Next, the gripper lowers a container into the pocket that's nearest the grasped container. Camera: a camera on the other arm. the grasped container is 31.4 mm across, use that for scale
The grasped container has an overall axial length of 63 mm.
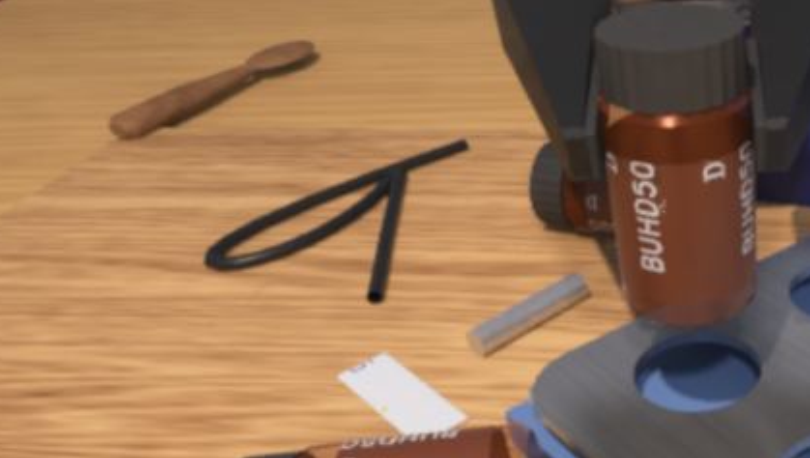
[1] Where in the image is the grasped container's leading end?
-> x=691, y=294
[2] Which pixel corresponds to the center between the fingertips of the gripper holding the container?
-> x=677, y=153
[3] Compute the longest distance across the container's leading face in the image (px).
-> 116 px
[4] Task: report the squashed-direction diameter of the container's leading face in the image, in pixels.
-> 63 px
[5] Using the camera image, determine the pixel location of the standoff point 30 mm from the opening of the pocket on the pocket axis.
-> x=689, y=268
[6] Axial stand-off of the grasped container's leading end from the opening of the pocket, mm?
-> 24 mm
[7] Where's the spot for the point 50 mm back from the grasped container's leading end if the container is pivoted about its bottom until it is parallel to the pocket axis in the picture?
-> x=674, y=88
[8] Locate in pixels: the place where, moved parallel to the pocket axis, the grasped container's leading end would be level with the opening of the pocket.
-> x=697, y=376
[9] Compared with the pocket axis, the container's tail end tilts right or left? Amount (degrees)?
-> 0°
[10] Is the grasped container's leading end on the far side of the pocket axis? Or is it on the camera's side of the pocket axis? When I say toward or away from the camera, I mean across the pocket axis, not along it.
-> camera's side
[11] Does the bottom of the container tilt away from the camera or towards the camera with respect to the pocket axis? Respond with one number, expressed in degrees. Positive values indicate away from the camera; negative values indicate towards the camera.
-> 0
